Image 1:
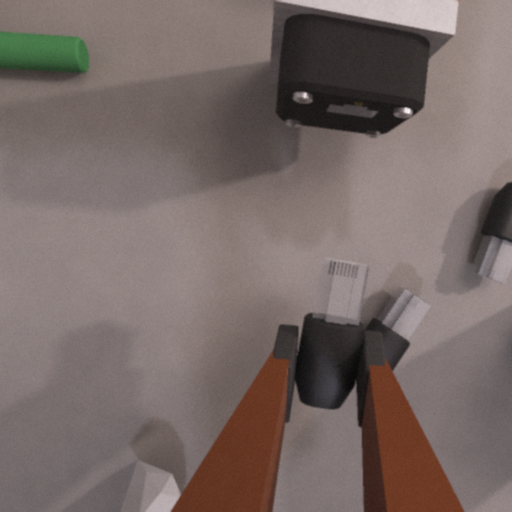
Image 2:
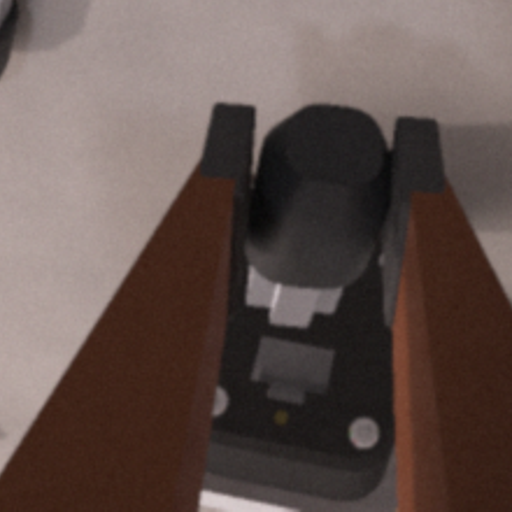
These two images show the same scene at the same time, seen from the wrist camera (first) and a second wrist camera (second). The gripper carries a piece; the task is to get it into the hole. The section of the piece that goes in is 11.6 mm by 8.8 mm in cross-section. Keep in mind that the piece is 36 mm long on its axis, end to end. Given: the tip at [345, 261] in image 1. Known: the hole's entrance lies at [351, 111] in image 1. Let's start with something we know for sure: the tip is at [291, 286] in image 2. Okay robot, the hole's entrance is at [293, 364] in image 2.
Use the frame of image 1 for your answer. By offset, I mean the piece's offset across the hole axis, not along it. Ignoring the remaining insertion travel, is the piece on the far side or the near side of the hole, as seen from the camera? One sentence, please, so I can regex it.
It is on the near side.

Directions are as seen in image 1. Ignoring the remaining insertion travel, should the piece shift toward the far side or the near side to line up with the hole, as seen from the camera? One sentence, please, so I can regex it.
It should shift toward the far side.

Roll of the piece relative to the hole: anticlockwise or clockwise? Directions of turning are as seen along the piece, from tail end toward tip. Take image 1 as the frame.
anticlockwise

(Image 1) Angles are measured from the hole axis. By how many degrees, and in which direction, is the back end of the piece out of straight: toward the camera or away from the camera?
1.9°, toward the camera

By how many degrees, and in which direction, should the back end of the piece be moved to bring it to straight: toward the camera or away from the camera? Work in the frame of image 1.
1.9°, away from the camera

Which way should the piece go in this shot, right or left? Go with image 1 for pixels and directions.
It should go left.

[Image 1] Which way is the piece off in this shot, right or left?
It's off to the right.
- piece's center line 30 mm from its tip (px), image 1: [324, 377]
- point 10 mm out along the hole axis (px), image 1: [348, 150]
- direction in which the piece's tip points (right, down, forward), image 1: [0.18, -0.98, -0.03]
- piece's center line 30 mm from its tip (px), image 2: [326, 171]
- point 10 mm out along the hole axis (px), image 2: [296, 338]
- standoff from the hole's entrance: 38.5 mm
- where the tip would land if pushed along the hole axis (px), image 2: [280, 397]
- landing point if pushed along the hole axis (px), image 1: [359, 106]

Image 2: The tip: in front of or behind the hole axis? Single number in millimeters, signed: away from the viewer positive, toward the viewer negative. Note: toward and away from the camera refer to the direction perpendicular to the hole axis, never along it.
-5.4
